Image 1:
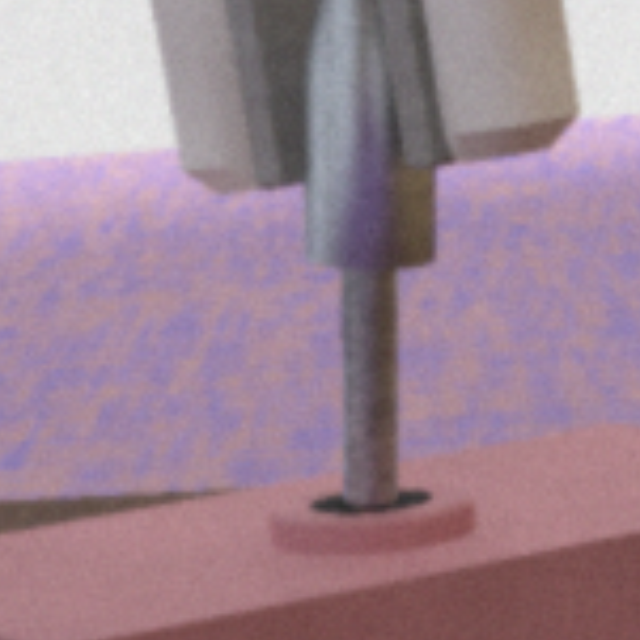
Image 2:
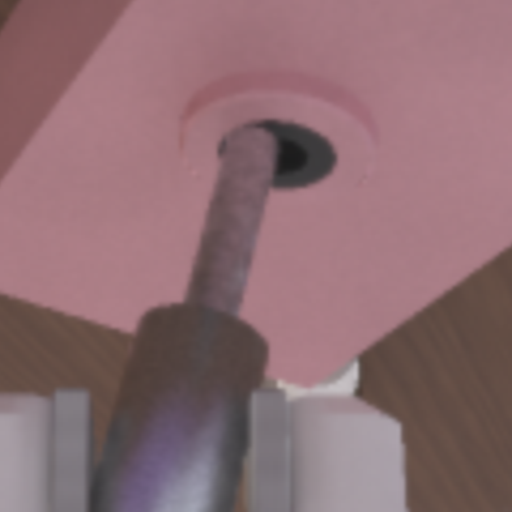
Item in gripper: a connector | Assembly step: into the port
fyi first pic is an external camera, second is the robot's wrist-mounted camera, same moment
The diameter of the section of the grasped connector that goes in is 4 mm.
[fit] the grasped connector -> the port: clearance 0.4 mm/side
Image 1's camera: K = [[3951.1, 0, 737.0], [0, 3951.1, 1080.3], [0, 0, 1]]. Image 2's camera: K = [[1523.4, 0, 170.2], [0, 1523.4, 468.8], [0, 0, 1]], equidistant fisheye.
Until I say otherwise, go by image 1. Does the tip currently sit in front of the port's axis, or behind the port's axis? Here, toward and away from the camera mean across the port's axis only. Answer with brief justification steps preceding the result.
Image 1: tip at [370, 505], port at [371, 501]
Image 2: tip at [254, 136], port at [277, 155]
Let g be the gap along the axis, d the offset away from image 1's camera, and s the offset to the right in image 1
s ≈ -0.1 mm
In image 1 it looks -0.3 mm out along the axis: 0.98 g + 0.18 d = -0.3
In image 2 it looks -1.8 mm across the axis (right is positive): 0.57 d - 0.82 s = -1.8
Solving: g = 0.3 mm, d = -3.3 mm
Answer: In front
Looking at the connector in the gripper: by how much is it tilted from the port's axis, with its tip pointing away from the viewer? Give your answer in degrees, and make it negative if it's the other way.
5
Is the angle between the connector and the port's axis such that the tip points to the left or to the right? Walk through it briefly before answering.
Tip at [370, 505]
30 mm back along its center line: [369, 83]
If it were straight, that would be at [329, 79]
The difference has a component of 39.5 px to the right
At about 14.42 px/mm, that's 39.5 / 14.42 = 2.7 mm
Its rear end leans asin(2.7 / 30) = 5° that way, so its tip points to the left
Answer: Left
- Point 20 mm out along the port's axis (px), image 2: [257, 388]
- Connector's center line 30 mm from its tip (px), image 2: [163, 497]
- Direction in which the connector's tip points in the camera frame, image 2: [0.22, -0.89, 0.40]
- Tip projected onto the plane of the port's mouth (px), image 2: [255, 133]
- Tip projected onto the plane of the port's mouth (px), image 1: [371, 509]
